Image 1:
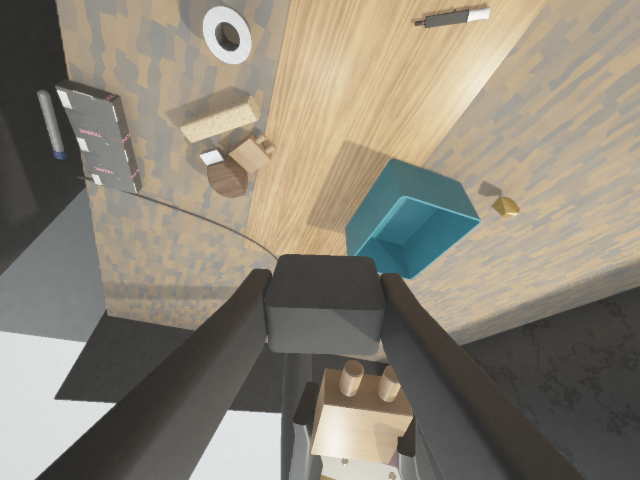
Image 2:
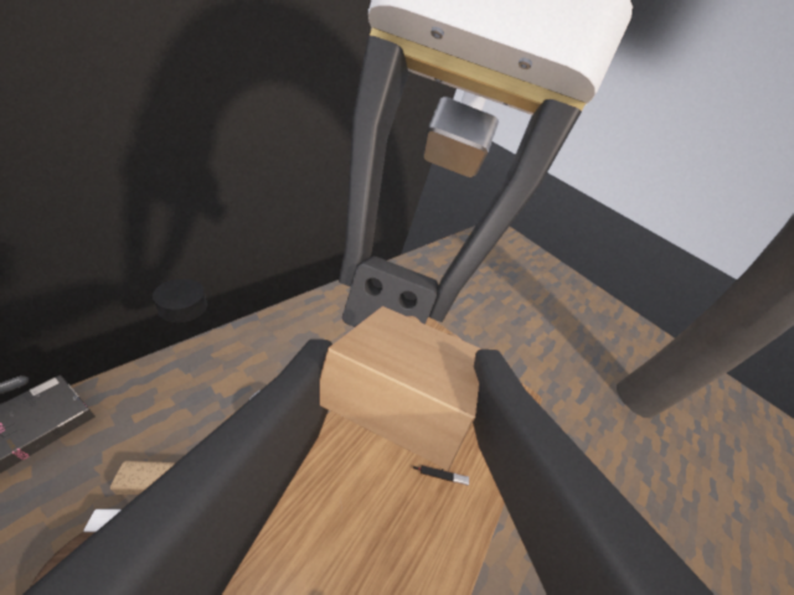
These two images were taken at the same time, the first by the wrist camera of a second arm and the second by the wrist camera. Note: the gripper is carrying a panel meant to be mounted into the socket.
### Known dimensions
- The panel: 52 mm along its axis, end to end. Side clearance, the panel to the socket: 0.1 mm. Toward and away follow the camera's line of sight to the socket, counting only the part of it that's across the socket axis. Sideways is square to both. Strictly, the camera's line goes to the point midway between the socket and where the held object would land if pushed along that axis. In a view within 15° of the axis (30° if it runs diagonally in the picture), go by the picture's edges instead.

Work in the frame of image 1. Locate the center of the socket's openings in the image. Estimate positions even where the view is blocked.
(321, 335)
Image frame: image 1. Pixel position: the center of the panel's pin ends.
(374, 370)
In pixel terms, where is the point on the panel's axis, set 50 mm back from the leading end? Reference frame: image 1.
(349, 437)
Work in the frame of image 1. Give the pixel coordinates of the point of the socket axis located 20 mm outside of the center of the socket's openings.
(320, 370)
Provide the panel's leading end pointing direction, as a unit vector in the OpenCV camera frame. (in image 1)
[0.17, -0.89, -0.43]
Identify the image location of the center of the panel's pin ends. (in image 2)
(430, 333)
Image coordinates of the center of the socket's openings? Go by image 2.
(390, 293)
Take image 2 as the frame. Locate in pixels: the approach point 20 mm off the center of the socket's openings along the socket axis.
(380, 308)
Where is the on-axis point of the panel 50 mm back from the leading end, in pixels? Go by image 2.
(390, 404)
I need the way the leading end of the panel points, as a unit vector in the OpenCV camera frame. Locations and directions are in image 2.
[0.27, -0.22, 0.94]
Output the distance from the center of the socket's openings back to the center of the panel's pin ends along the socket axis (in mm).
21.1 mm
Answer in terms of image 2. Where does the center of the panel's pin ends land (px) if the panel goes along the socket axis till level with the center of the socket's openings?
(434, 314)
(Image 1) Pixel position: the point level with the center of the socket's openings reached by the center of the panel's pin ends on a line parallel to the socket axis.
(380, 333)
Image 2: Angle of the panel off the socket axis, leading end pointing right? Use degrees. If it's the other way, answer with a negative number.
8
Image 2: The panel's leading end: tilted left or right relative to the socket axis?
Right
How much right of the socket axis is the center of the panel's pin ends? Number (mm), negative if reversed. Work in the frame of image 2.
22.1
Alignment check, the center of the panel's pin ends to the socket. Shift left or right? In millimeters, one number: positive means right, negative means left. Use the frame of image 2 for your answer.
-22.1
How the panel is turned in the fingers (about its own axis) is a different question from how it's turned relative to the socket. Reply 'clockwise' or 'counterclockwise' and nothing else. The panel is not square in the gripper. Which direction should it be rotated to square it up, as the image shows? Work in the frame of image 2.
counterclockwise
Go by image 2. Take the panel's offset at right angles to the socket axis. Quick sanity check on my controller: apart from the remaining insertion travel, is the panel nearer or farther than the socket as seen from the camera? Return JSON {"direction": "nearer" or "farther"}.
{"direction": "farther"}
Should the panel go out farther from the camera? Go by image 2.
No
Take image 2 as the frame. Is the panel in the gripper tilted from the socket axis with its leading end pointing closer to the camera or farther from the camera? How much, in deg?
Farther, 1°
